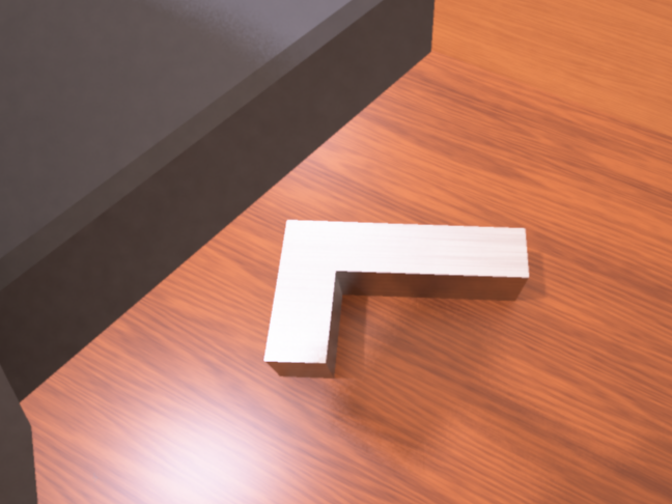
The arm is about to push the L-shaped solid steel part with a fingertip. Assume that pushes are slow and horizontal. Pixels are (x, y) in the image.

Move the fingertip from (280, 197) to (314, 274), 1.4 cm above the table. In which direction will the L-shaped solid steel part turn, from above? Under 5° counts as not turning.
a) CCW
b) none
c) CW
a
